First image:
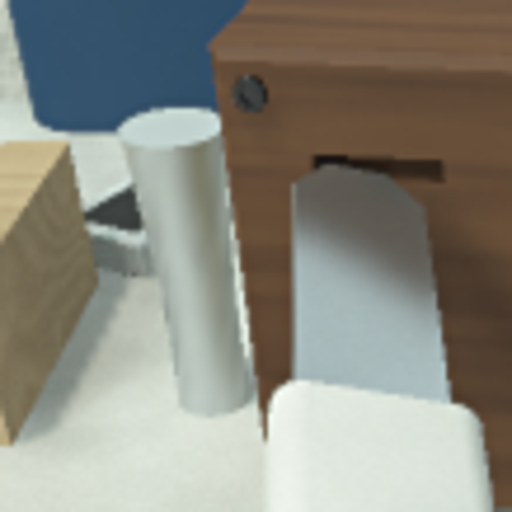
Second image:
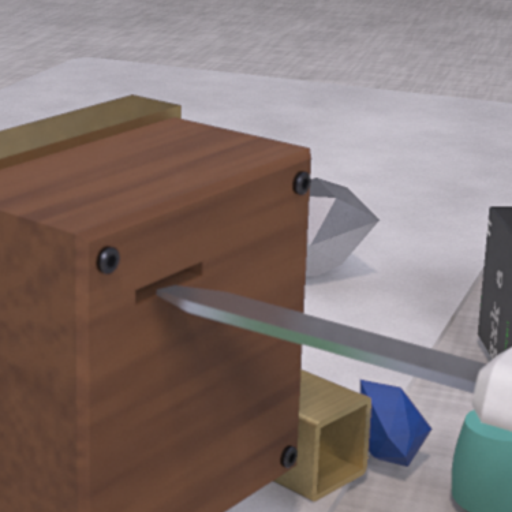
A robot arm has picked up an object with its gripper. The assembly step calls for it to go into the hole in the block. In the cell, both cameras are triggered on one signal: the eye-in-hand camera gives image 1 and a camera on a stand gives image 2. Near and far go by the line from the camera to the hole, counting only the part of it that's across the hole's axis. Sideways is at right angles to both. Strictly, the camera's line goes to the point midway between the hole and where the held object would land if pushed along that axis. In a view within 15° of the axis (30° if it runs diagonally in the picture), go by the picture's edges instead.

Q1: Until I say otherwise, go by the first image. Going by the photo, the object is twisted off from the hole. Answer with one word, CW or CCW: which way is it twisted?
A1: CW

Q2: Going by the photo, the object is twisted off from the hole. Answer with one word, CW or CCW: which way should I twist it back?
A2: CCW

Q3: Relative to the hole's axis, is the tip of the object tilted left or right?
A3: left

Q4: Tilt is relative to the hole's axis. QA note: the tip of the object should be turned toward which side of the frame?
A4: Right

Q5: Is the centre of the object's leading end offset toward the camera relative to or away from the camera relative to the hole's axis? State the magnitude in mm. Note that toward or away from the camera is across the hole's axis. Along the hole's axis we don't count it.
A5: away, 1.5 mm

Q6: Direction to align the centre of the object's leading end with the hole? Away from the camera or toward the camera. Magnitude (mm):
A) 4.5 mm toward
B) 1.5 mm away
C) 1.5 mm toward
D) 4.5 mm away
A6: C

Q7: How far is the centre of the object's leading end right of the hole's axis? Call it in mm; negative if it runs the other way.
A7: -2.2

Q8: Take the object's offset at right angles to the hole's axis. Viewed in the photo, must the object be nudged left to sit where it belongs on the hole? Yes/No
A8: No
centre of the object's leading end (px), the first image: (357, 172)
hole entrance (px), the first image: (377, 168)
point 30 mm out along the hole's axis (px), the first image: (323, 267)
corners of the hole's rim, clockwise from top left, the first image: (311, 154), (444, 160), (445, 182), (313, 175)
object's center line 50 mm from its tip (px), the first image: (371, 388)
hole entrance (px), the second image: (169, 283)
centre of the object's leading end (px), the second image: (166, 289)
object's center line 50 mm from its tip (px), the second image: (450, 369)
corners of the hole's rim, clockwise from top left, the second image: (134, 290), (202, 261), (202, 276), (134, 306)
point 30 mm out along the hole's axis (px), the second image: (312, 330)
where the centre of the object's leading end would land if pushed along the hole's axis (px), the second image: (160, 287)
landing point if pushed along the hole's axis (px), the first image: (359, 168)

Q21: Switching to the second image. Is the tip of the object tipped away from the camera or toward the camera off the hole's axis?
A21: toward

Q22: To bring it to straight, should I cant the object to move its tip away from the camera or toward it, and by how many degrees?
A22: Tip away from the camera, 15°
